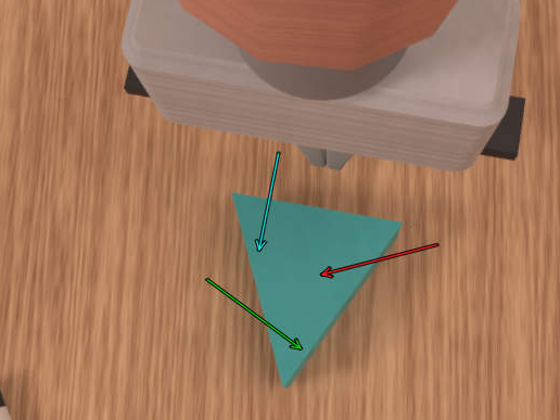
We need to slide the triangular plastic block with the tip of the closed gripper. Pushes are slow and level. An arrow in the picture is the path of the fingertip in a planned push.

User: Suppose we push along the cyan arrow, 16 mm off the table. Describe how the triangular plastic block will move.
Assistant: It slides, and turns counterclockwise by about 20° (seen from above).
